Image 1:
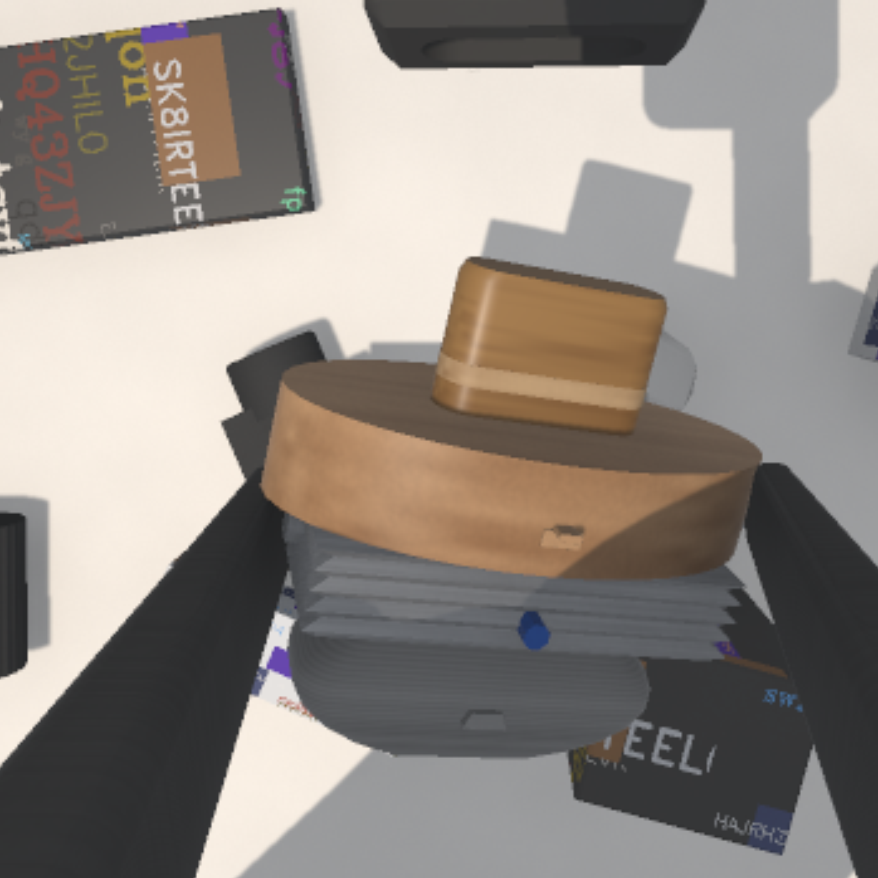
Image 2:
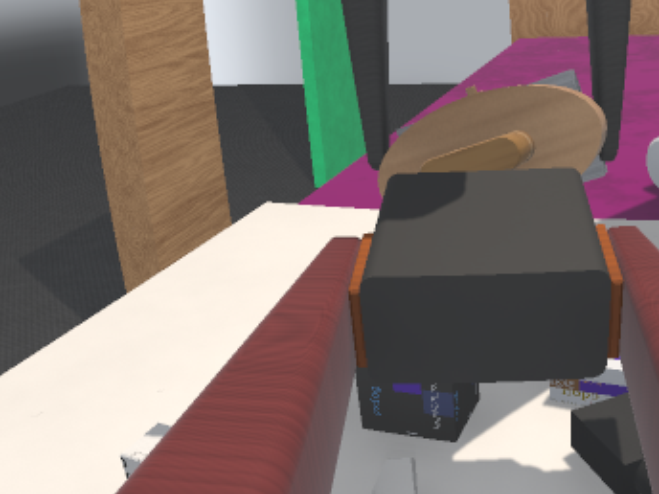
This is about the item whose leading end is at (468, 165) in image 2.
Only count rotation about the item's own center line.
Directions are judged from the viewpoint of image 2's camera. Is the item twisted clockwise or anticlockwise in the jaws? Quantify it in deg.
17° anticlockwise
